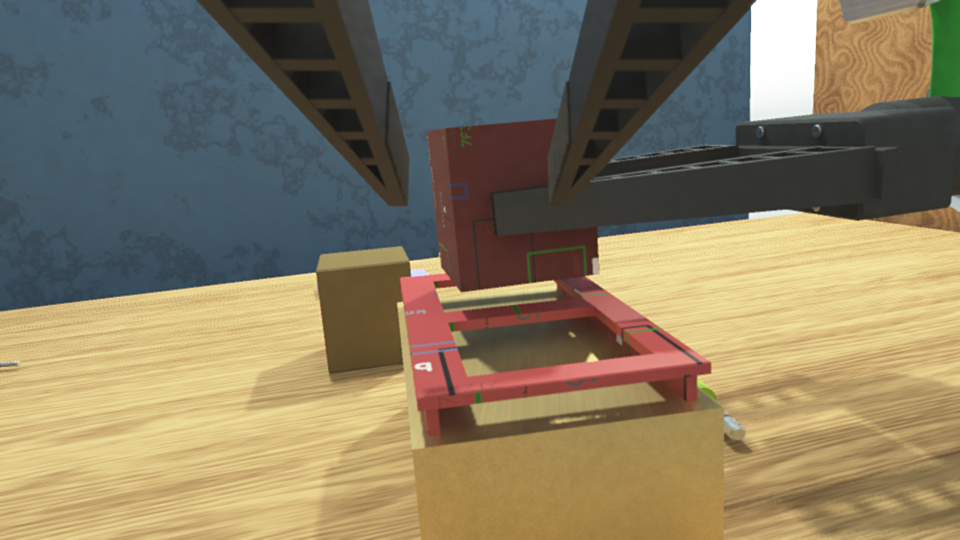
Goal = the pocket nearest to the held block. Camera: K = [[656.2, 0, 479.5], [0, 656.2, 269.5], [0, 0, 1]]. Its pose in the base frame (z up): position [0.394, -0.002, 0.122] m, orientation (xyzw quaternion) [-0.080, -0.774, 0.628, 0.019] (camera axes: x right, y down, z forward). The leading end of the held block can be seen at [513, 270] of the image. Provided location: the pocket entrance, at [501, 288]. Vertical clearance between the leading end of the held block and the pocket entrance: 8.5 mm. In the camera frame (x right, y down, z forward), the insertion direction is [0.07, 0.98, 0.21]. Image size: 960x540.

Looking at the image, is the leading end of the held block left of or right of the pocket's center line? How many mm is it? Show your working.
Bottom at [513, 270], pocket at [501, 288]
Gap along the axis ≈ 8.5 mm
Pushed straight in, it lands at [515, 292]
Its miss has a component of 13.1 px right
Scale that way ≈ 2.62 px/mm
Offset = 13.1 / 2.62 = 5.0 mm
Answer: 5.0 mm right
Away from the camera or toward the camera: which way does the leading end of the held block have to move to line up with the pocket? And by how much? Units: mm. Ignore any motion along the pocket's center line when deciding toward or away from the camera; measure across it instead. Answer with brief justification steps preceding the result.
Bottom at [513, 270], pocket at [501, 288]
Gap along the axis ≈ 8.5 mm
Pushed straight in, it lands at [515, 292]
Its miss has a component of 4.5 px toward the camera
Scale that way ≈ 0.64 px/mm
Offset = 4.5 / 0.64 = 7.0 mm
Answer: 7.0 mm away
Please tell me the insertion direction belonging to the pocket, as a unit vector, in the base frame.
[0.00, 0.00, -1.00]
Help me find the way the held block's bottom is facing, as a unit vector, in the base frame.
[-0.01, 0.01, -1.00]
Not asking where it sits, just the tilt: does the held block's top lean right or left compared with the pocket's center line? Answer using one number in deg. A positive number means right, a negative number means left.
-1
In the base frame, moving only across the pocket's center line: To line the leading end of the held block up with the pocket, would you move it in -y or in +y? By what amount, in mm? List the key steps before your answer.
Move right ≈ -5.0 mm, along [-0.98, 0.17, 0.00]
Move away from the camera ≈ 7.1 mm, along [-0.17, -0.98, 0.00]
y: -5.0 × 0.17 + 7.1 × -0.98 = -7.8 mm
Answer: 7.8 mm -y
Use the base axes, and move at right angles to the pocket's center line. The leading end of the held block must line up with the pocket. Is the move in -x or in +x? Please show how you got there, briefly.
Move right ≈ -5.0 mm, along [-0.98, 0.17, 0.00]
Move away from the camera ≈ 7.1 mm, along [-0.17, -0.98, 0.00]
x: -5.0 × -0.98 + 7.1 × -0.17 = 3.7 mm
Answer: +x
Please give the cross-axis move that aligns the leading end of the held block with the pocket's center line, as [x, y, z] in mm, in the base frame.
[3.7, -7.9, 0.0]
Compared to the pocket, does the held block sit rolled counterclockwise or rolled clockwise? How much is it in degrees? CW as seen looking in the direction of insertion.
3 deg counterclockwise
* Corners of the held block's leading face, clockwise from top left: [440, 266], [555, 252], [599, 274], [461, 292]
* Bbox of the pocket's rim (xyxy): [432, 269, 583, 312]
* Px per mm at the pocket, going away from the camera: 0.6
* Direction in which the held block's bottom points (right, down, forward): [0.09, 0.98, 0.20]
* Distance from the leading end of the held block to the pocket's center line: 8.7 mm
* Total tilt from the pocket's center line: 1 deg
